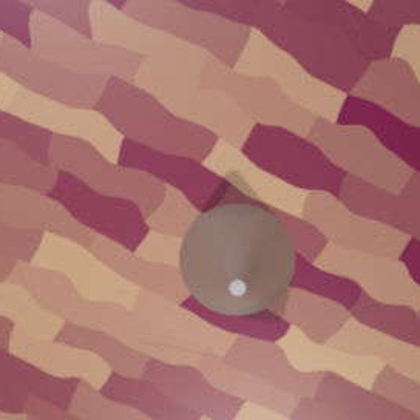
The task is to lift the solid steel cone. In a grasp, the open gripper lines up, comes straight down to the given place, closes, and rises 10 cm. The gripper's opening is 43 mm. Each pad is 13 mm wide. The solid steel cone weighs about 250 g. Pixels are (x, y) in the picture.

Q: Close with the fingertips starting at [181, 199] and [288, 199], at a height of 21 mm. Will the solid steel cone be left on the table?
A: Yes
